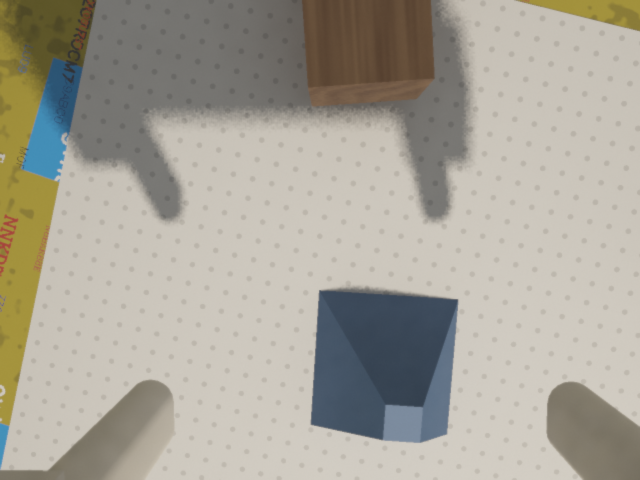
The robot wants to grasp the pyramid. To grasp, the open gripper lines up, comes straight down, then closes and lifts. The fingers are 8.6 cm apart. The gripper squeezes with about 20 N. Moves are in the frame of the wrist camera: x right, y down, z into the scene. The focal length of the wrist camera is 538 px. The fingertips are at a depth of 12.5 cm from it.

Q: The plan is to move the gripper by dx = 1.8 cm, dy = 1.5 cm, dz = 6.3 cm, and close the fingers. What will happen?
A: It's held firmly, and lifts cleanly.

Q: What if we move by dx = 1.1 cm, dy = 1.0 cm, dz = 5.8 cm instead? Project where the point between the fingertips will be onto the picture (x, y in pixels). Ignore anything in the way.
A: [379, 388]

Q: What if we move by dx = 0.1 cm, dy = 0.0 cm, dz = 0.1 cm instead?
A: [362, 414]
